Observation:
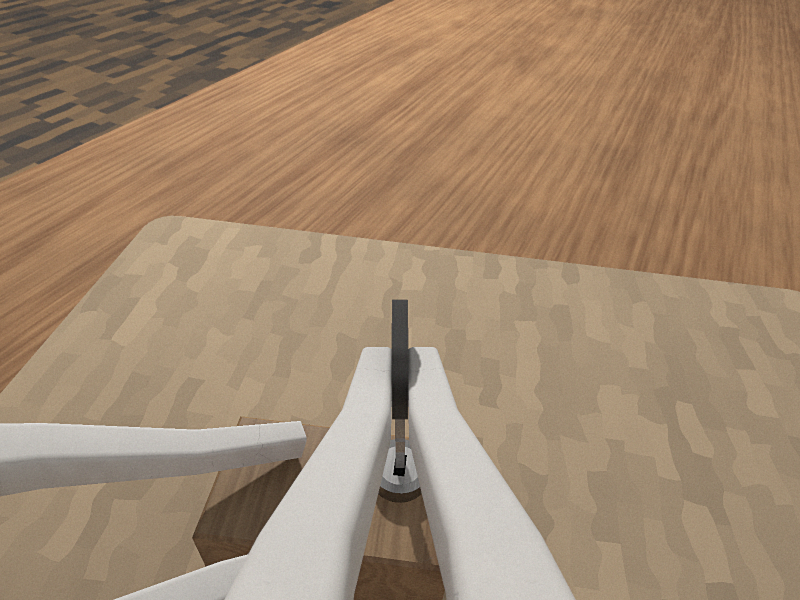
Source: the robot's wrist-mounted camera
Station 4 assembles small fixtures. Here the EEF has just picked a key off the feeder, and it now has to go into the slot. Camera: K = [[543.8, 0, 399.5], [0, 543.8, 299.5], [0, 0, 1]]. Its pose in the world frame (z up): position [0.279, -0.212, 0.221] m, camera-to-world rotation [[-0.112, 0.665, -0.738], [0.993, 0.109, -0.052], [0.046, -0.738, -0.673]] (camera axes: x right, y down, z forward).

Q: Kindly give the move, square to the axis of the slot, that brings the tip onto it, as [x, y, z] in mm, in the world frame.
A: [-0.1, 0.0, 0.0]

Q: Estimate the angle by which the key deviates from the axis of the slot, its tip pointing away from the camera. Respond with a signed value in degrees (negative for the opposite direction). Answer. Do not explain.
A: 0

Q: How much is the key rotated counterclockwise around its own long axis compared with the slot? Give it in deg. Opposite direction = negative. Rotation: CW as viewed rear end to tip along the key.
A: 6

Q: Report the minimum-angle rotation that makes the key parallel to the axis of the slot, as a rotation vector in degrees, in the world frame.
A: [-3, 0, 0]

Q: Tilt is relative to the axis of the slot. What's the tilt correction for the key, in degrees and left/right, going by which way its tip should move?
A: 3° left

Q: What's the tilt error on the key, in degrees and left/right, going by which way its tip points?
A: 3° right
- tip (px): (400, 464)
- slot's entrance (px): (400, 465)
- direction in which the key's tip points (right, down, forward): [0.00, 0.74, 0.67]
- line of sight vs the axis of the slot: 31°
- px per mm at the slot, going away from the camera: 3.2
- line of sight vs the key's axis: 31°
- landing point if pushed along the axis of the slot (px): (400, 465)
